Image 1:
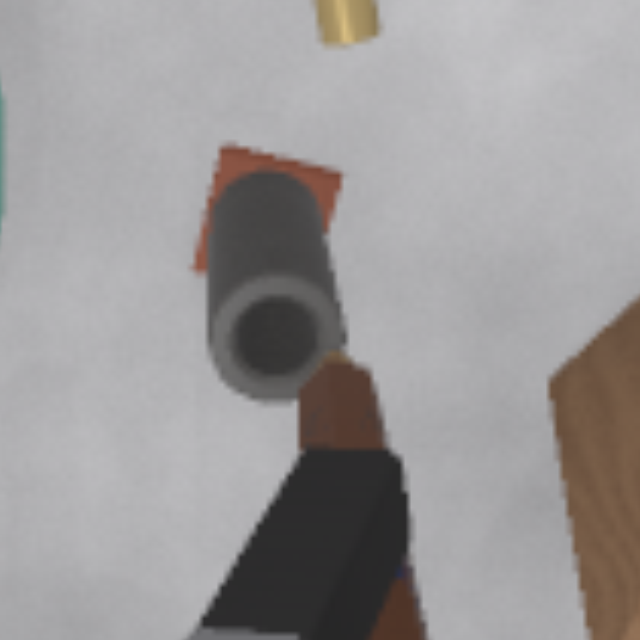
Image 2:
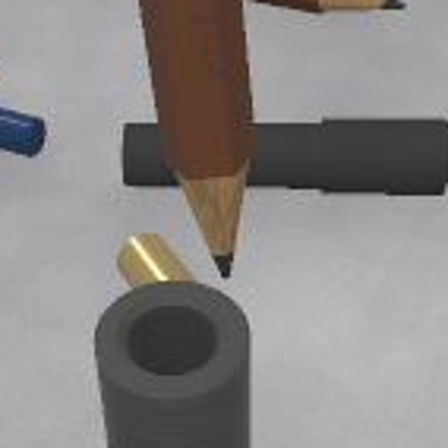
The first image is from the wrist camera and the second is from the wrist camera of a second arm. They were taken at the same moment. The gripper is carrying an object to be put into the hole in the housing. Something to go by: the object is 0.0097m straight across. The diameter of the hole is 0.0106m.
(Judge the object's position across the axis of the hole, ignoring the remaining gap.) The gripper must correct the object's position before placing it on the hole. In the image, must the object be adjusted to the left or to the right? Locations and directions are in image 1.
To the left
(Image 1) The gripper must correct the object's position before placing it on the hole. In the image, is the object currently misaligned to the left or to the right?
To the right
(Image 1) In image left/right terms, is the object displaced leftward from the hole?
No
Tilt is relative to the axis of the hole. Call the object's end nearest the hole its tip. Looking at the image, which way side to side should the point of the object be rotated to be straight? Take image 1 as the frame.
Left
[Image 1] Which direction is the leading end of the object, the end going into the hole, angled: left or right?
right
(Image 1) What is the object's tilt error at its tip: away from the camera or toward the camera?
The tip is off by 7° away from the camera.
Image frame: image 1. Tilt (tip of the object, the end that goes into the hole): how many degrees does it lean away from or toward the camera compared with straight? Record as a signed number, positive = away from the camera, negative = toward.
7°
